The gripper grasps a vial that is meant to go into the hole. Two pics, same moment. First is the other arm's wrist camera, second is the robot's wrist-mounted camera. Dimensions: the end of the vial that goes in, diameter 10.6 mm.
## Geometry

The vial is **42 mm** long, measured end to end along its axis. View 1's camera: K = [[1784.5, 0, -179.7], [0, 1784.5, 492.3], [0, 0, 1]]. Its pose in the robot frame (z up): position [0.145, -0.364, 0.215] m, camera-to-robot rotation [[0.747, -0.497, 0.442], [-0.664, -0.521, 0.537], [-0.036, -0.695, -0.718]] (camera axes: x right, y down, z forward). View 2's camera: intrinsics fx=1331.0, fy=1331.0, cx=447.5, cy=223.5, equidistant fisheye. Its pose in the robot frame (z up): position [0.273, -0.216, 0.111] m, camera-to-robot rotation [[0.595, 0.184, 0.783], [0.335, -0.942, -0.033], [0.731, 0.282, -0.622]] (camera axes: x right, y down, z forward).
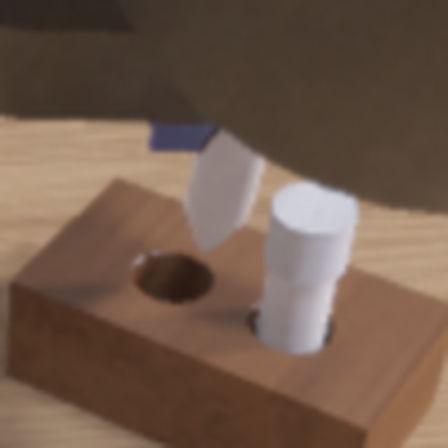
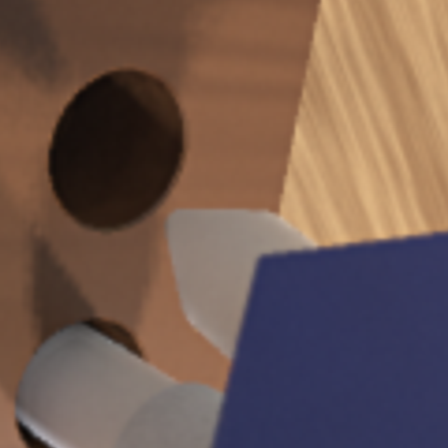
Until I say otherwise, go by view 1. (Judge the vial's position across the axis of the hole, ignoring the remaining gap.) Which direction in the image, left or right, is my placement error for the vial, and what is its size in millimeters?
Right, 4.7 mm

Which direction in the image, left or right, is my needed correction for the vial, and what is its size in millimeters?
Left, 4.7 mm

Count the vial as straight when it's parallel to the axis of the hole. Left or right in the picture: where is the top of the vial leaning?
Right

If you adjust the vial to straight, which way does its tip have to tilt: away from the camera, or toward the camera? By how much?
Toward the camera, 8 degrees

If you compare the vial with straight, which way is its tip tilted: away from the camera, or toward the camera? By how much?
Away from the camera, 8 degrees
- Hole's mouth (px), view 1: [172, 276]
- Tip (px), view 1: [205, 246]
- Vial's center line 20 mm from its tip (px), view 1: [230, 158]
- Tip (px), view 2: [179, 223]
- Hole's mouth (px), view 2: [120, 150]
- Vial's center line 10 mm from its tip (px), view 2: [243, 277]
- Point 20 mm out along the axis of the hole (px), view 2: [274, 217]
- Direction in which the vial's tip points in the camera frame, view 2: [-0.63, -0.41, 0.66]
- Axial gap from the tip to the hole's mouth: 7.0 mm
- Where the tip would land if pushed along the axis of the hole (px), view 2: [130, 200]
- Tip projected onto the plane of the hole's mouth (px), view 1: [200, 279]
